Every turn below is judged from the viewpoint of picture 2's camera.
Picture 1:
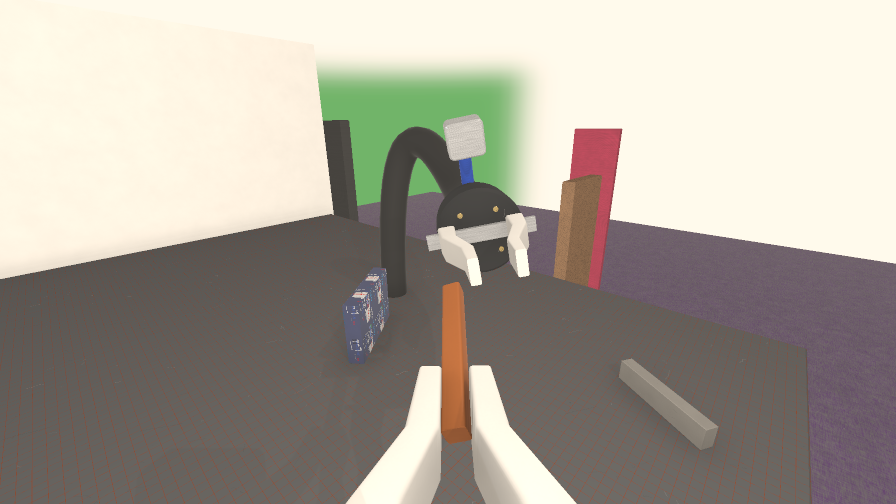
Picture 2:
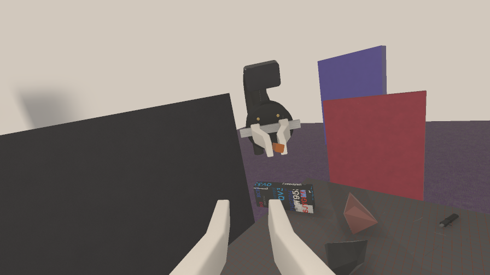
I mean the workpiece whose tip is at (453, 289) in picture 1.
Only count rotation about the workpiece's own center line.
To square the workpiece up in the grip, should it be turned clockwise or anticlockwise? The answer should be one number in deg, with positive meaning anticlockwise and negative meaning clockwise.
19
